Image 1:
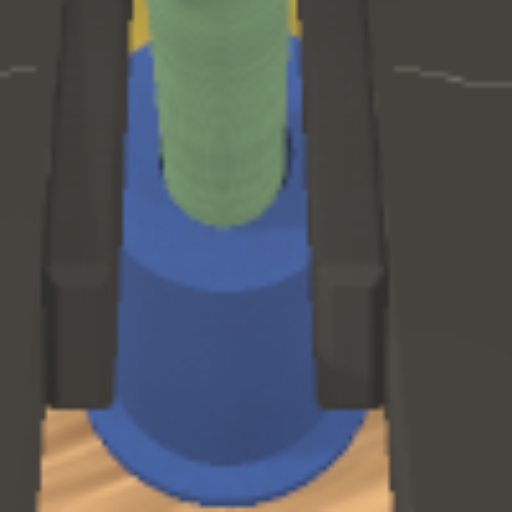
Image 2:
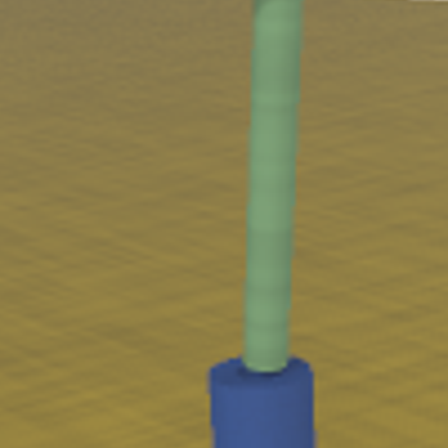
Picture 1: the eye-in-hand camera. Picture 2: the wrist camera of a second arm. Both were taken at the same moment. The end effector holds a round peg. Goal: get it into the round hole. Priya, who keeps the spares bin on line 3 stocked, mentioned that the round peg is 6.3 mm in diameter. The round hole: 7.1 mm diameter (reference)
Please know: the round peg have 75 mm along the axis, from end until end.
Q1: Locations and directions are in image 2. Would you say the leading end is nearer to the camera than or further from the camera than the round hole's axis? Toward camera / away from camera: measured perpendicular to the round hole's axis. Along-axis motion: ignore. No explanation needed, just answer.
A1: nearer
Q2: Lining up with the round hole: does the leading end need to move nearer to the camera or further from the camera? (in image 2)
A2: further
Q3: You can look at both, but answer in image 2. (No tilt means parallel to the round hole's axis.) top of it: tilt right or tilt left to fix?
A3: left
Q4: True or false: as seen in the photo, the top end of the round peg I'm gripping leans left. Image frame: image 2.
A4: False
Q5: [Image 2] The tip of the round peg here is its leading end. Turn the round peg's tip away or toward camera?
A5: toward
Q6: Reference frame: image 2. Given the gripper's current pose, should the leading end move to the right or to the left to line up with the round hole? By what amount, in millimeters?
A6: left, 0.8 mm
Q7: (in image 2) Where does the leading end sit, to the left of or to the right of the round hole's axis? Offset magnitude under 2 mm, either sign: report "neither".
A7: neither
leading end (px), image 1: (223, 166)
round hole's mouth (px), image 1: (225, 152)
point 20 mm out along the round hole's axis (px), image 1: (225, 26)
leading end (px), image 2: (265, 362)
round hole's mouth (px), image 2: (260, 370)
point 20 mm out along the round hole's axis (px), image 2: (252, 230)
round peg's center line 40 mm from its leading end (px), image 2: (275, 72)
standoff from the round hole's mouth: 1.5 mm
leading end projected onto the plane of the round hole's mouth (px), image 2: (265, 372)
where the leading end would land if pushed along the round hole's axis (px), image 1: (223, 174)
